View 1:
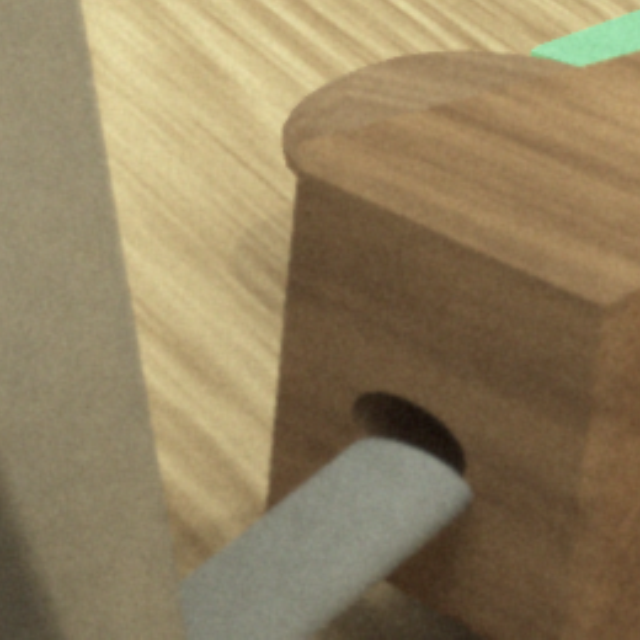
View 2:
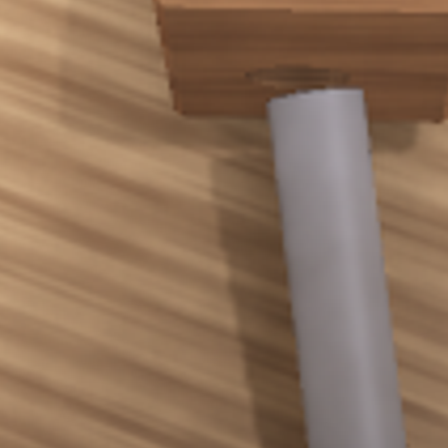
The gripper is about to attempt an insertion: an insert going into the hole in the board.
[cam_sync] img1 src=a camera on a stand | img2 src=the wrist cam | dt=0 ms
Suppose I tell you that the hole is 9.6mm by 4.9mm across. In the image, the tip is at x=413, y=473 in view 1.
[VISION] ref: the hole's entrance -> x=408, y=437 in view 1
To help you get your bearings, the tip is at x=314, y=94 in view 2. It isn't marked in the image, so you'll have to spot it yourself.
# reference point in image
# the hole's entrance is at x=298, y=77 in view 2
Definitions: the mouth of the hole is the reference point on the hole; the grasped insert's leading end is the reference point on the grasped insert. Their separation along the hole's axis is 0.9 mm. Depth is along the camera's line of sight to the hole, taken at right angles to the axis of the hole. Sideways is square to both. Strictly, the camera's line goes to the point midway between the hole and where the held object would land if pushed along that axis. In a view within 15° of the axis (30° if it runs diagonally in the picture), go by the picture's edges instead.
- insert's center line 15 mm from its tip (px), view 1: x=269, y=590
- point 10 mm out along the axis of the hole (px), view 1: x=293, y=477
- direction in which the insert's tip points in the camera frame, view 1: [0.67, -0.37, 0.64]
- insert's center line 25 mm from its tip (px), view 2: x=347, y=368
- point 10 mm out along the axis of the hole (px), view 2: x=293, y=183
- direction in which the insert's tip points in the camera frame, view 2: [-0.12, -0.99, 0.02]
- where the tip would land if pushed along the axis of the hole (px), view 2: x=314, y=84
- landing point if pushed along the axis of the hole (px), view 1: x=423, y=469
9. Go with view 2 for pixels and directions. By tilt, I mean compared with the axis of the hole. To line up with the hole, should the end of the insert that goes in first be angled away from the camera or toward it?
away
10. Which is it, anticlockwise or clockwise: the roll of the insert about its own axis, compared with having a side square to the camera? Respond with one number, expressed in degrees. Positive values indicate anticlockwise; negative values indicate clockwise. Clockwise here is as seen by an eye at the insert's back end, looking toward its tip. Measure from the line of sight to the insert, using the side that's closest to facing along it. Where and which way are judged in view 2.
-2
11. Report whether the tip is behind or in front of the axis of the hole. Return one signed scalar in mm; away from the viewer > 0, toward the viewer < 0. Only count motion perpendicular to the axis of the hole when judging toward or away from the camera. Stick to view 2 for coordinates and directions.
+1.5
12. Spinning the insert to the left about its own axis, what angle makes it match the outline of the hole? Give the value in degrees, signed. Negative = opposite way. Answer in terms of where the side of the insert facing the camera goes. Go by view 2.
0
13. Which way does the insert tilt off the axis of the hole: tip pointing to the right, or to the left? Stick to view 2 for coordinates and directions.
left
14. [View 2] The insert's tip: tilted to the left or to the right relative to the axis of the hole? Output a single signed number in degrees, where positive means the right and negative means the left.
-10
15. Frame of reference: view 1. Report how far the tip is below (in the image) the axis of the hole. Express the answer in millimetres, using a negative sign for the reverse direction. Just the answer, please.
+2.1
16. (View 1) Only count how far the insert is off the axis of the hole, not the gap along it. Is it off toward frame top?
No
